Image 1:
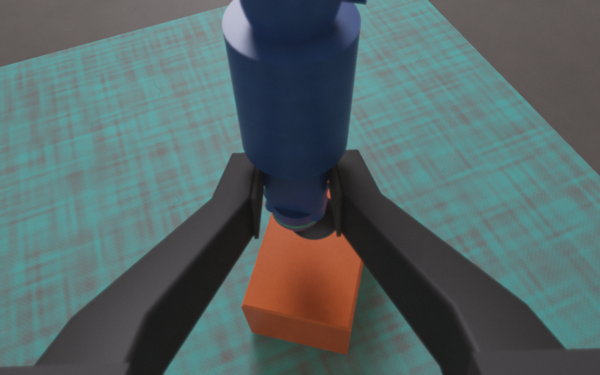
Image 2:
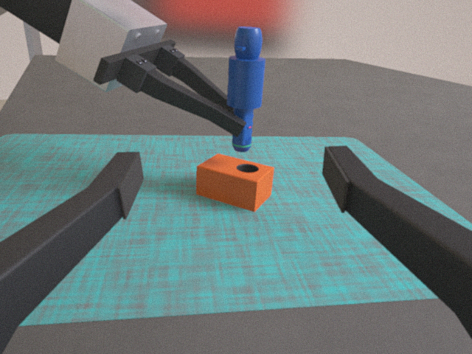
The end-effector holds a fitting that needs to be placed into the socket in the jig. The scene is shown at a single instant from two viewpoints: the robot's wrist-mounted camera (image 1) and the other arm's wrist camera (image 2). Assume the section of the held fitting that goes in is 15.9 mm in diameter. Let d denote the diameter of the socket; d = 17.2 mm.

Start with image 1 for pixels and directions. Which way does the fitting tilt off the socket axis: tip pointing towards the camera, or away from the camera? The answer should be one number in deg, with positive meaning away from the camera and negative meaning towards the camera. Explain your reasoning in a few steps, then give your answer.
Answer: If it were straight, the fitting would be seen about 32° from end-on
It's seen about 32° from end-on
Its rear end leans 32 - 32 = 0°
So: 0

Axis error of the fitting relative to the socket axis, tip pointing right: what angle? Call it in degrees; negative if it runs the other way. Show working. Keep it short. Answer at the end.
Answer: Tip at [297, 214]
50 mm back along its center line: [293, 102]
If it were straight, that would be at [286, 102]
The difference has a component of 7.8 px right
At about 4.31 px/mm, that's 7.8 / 4.31 = 1.8 mm
Its rear end leans asin(1.8 / 50) = 2° that way, so its tip points left
So: -2

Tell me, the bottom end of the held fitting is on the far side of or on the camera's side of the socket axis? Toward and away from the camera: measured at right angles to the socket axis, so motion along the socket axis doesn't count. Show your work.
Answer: Image 1: tip at [297, 214], socket at [314, 216]
Image 2: tip at [241, 149], socket at [247, 168]
Let g be the gap along the axis, d the offset away from image 1's camera, and s the offset to the right in image 1
s ≈ -5.7 mm
In image 1 it looks 0.7 mm out along the axis: 0.52 g + 0.85 d + 0.03 s = 0.7
In image 2 it looks 14.9 mm out along the axis: 0.92 g - 0.05 d - 0.39 s = 14.9
Solving: g = 13.4 mm, d = -7.2 mm
So: camera's side
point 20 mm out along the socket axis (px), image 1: [312, 183]
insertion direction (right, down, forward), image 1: [0.05, 0.57, 0.82]
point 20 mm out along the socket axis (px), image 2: [249, 145]
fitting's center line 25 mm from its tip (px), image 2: [243, 120]
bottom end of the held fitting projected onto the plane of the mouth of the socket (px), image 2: [240, 164]
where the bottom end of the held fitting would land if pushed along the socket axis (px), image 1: [299, 235]

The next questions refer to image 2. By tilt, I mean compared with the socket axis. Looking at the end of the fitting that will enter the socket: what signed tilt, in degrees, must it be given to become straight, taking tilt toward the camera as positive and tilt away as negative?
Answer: 2°

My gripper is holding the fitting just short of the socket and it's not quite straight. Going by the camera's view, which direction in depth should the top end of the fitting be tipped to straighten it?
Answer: Away from the camera
